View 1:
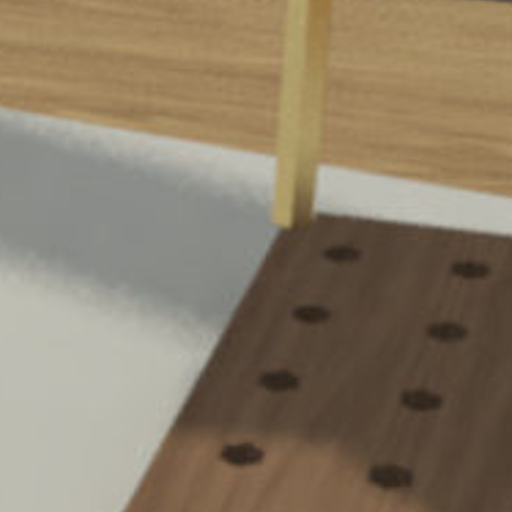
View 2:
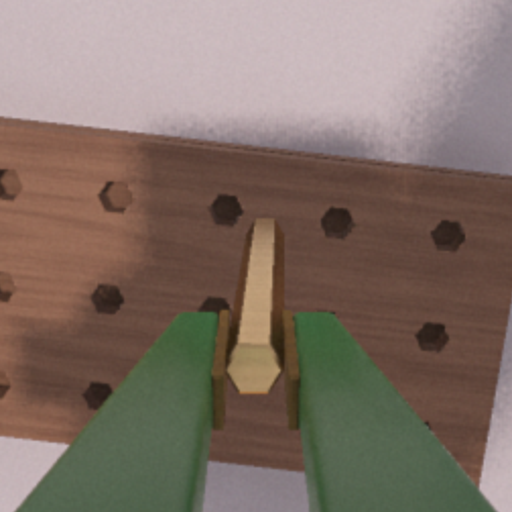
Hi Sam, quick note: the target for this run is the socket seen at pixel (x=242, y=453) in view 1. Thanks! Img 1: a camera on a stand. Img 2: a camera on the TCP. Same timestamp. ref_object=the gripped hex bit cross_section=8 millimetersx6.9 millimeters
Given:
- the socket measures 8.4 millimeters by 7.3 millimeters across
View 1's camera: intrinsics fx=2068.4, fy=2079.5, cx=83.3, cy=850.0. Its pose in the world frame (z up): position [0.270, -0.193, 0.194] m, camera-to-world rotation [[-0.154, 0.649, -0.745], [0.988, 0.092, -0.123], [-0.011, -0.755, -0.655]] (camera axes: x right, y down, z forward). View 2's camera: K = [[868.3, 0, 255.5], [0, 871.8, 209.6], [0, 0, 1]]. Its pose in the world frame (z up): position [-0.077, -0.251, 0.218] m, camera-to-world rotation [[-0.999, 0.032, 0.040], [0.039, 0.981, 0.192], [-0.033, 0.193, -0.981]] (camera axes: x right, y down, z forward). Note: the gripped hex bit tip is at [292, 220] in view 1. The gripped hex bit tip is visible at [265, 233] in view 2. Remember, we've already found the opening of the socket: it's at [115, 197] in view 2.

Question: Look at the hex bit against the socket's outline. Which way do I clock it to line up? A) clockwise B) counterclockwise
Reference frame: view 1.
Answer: A

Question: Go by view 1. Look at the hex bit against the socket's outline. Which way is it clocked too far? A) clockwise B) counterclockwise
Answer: B

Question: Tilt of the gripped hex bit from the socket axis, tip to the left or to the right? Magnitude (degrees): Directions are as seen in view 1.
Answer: Left, 1°
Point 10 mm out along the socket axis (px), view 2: [106, 205]

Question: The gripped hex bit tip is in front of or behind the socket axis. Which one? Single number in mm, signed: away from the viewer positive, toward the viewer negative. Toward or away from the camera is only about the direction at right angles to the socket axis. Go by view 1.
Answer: 36
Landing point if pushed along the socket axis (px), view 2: [267, 210]
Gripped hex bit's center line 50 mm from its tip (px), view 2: [258, 313]
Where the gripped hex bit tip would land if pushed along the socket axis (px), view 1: [285, 353]
